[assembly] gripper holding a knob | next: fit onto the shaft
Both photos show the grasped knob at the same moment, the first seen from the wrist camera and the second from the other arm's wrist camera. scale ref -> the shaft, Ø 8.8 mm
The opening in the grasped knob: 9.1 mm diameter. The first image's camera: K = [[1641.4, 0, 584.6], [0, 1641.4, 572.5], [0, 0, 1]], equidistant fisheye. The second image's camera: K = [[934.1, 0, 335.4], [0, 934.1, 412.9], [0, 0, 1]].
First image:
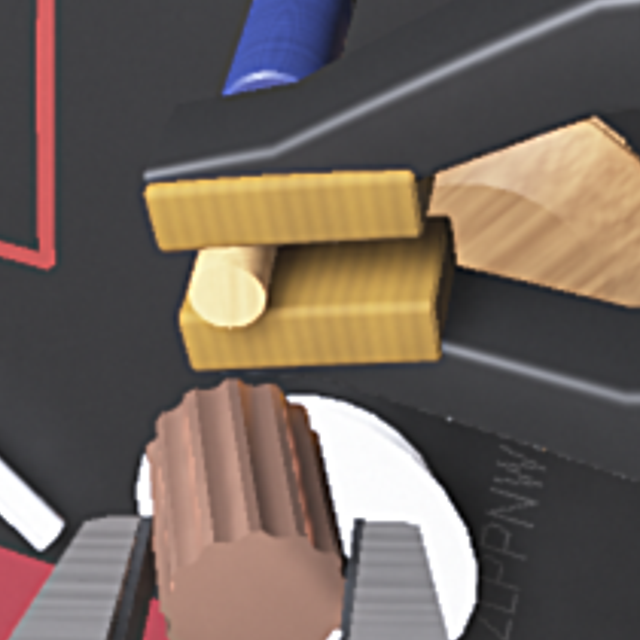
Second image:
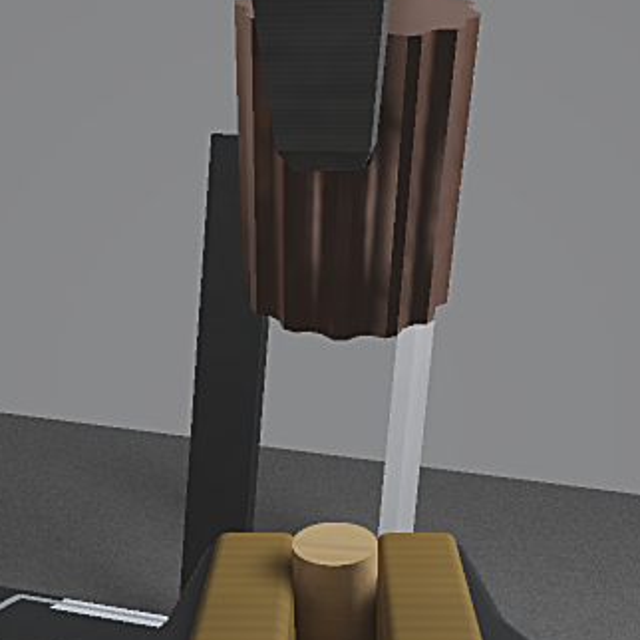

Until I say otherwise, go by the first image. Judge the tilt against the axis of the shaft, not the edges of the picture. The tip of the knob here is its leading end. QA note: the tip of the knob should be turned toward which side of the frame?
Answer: Right
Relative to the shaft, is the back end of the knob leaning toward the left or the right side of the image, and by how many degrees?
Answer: Toward the right side, 12 degrees
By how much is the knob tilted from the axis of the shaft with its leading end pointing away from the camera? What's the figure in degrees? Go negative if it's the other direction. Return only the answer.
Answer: 7
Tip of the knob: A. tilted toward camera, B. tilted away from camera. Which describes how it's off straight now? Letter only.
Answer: B
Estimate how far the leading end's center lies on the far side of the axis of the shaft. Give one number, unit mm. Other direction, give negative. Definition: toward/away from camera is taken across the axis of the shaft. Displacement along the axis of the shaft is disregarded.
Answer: -3.0
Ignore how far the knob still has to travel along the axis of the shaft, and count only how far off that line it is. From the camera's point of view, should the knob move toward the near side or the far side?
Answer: Toward the far side.
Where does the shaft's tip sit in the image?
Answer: (226, 296)
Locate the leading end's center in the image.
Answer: (234, 451)
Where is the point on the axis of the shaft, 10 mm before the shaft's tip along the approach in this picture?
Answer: (213, 351)
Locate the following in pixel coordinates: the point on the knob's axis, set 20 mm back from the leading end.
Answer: (254, 585)
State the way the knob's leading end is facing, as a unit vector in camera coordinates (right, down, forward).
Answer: [-0.25, -0.66, 0.71]
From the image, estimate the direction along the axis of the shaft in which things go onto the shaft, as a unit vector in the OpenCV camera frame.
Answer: [-0.02, -0.72, 0.69]
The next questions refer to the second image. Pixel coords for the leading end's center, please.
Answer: (345, 287)
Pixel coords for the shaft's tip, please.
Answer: (334, 542)
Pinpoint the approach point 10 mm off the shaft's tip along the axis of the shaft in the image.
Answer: (334, 454)
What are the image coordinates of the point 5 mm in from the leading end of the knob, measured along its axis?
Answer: (347, 234)
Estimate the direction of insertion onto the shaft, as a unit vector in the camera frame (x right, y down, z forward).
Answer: [0.01, 0.93, 0.37]
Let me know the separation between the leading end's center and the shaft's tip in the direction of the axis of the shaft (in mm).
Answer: 28.1 mm
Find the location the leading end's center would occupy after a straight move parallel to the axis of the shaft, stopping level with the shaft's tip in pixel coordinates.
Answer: (346, 569)
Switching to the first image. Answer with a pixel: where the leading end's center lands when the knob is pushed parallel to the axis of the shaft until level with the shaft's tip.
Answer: (269, 284)
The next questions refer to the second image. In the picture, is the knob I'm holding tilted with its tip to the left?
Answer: Yes
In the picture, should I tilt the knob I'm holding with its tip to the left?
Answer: No
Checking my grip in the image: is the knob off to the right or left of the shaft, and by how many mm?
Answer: Right, 1.1 mm
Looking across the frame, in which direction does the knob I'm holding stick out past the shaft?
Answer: To the right.
